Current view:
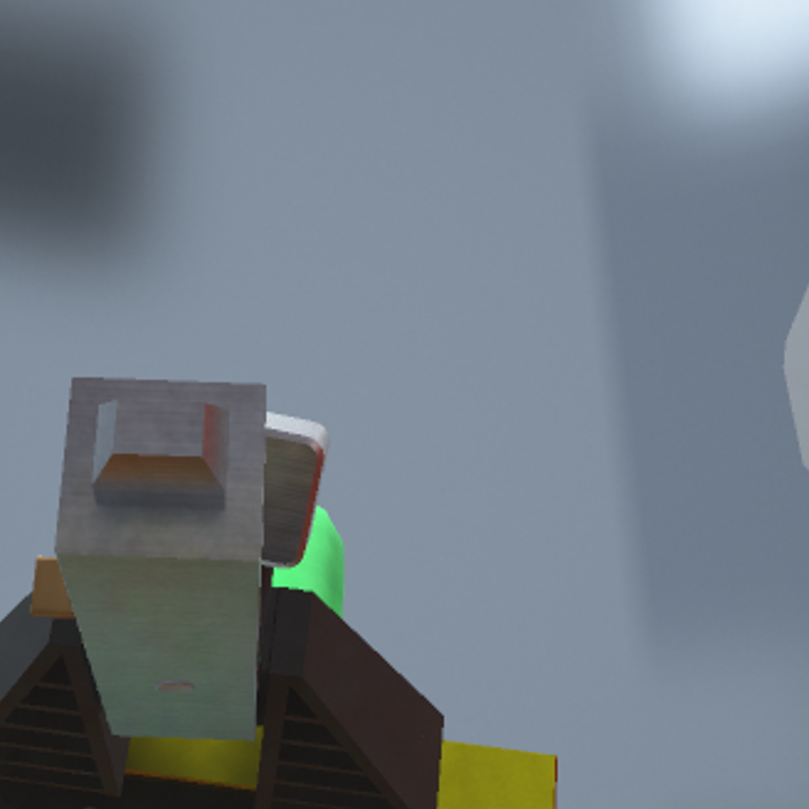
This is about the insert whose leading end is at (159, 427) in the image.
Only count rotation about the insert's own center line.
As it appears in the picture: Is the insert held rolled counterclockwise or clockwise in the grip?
Counterclockwise
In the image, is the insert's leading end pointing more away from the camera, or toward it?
Toward
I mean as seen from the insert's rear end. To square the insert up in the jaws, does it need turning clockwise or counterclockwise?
Counterclockwise
